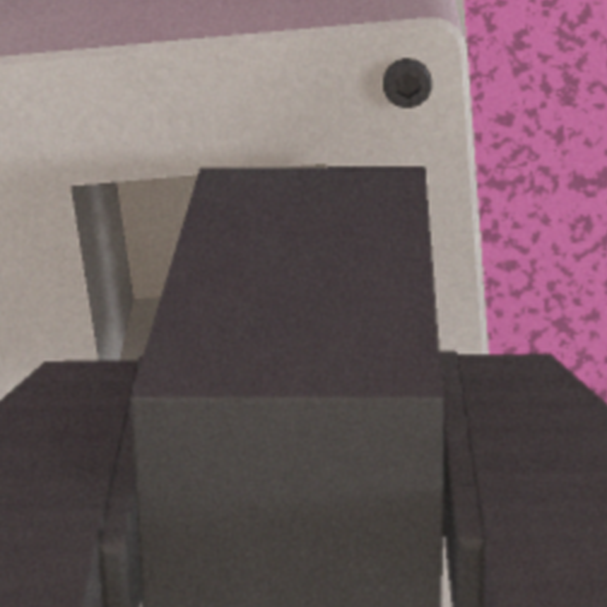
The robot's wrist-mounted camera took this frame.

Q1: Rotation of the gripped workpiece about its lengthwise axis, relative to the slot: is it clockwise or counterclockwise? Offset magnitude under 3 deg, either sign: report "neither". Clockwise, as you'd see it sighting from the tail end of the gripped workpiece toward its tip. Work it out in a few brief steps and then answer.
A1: Across its tip, its midline runs from (204, 271) to (425, 270)
Matched to the slot, that would run from (204, 279) to (424, 262)
So it's rolled about 4° clockwise
Final answer: clockwise
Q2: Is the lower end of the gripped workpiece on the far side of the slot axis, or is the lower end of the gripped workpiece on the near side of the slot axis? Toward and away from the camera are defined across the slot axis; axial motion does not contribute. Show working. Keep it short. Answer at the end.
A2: Tip at (314, 270), slot at (213, 290)
Gap along the axis ≈ 6.6 mm
Pushed straight in, it lands at (315, 240)
Its miss has a component of 58.7 px to the near side
Scale that way ≈ 9.91 px/mm
Offset = 58.7 / 9.91 = 5.9 mm
Final answer: near side
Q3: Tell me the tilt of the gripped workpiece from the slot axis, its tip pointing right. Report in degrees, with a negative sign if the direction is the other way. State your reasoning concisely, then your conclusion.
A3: Tip at (314, 270)
30 mm back along its center line: (299, 433)
If it were straight, that would be at (311, 446)
The difference has a component of 12.8 px left
At about 13.99 px/mm, that's 12.8 / 13.99 = 0.9 mm
Its tail end leans asin(0.9 / 30) = 2° that way, so its tip points right
Final answer: +2
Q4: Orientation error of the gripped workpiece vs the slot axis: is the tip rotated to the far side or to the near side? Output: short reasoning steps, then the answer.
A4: Tip at (314, 270)
30 mm back along its center line: (299, 433)
If it were straight, that would be at (311, 446)
The difference has a component of 12.4 px to the near side
At about 12.29 px/mm, that's 12.4 / 12.29 = 1.0 mm
Its tail end leans asin(1.0 / 30) = 2° that way, so its tip points to the far side
Final answer: far side
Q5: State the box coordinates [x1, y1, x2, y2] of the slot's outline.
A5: [70, 163, 349, 411]
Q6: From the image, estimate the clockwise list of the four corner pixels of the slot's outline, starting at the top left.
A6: (70, 186), (325, 163), (349, 390), (106, 411)
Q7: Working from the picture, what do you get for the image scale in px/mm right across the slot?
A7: 10.8
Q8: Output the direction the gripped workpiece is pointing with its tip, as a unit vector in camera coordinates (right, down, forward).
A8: [0.02, -0.31, 0.95]
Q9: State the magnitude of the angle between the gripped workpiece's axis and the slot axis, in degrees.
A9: 3 deg
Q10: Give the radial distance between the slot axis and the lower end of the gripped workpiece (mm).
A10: 10.7 mm
